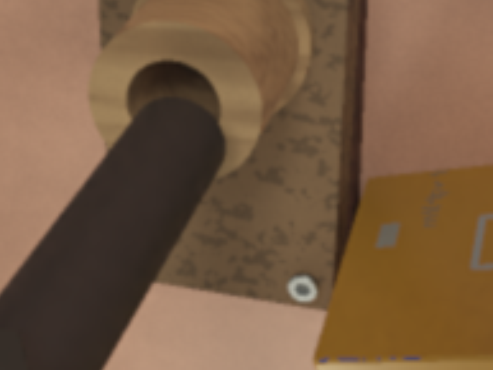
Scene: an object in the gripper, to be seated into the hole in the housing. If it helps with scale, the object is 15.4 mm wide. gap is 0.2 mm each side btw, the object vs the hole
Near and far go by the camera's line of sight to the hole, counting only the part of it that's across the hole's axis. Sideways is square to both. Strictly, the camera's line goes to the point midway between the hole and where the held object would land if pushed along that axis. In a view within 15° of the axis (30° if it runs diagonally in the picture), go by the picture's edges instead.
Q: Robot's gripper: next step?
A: Shift the object 3.9 mm left. Then slide it straight in.
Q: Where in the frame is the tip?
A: (177, 142)
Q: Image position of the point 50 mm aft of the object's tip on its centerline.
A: (57, 321)
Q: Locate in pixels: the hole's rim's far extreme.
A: (149, 139)
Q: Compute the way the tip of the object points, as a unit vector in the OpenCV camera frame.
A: [0.41, -0.46, 0.79]
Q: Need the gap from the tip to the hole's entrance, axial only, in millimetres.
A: 8.5 mm
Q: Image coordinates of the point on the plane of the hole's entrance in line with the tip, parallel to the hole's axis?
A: (192, 119)
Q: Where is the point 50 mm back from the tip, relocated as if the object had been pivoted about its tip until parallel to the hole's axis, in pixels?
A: (57, 321)
